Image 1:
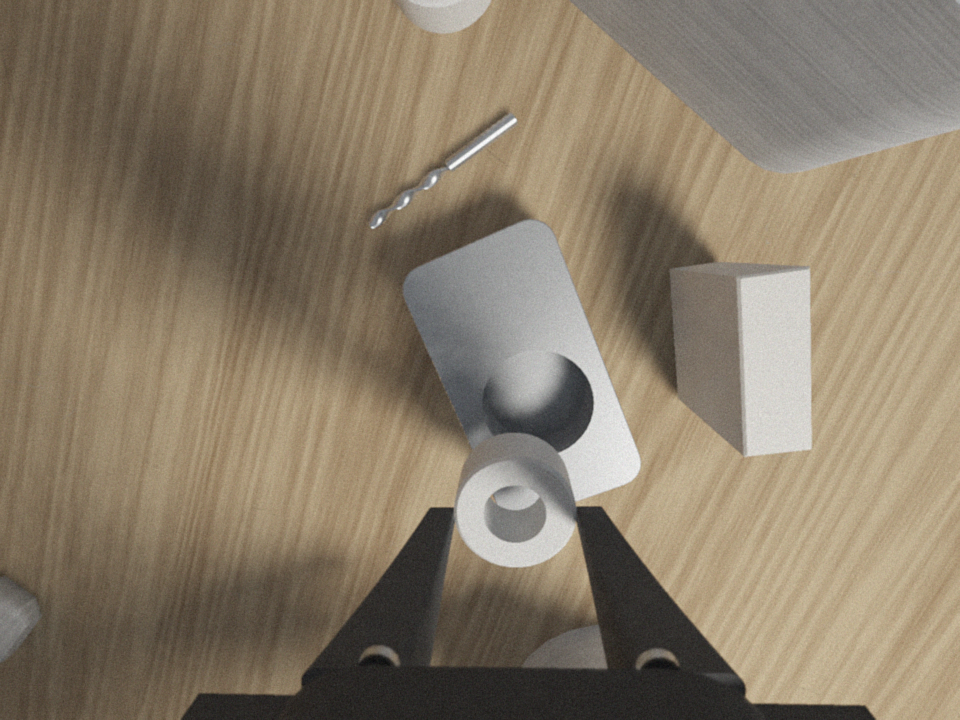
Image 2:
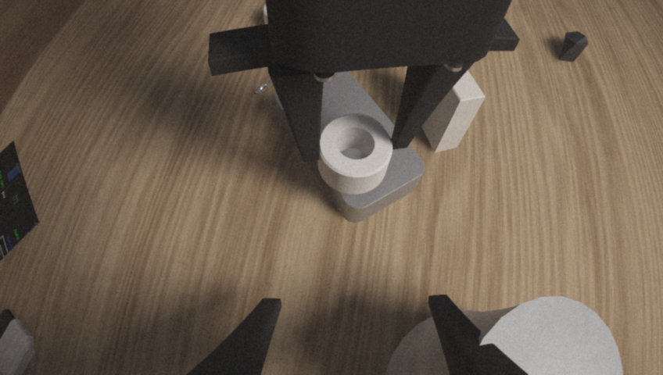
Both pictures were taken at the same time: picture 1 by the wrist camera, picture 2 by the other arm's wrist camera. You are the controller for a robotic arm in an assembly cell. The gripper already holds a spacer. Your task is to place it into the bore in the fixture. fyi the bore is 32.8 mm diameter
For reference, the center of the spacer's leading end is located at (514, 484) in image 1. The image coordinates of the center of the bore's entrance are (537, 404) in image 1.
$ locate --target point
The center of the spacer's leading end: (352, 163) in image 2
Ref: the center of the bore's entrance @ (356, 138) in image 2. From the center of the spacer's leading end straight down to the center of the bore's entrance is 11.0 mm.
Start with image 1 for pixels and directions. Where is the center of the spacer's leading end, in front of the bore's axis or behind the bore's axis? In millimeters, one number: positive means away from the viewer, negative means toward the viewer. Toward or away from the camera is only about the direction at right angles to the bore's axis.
19.2
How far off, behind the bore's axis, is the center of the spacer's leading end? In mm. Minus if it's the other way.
19.2
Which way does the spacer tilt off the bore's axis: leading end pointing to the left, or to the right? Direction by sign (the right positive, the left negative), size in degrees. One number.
0
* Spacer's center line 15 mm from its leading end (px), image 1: (514, 512)
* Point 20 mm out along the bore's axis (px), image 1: (542, 428)
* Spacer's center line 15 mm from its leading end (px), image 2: (355, 144)
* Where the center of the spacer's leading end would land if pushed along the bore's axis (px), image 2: (350, 174)
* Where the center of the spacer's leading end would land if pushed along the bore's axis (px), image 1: (514, 467)
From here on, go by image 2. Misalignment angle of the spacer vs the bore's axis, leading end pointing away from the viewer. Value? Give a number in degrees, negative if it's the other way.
0
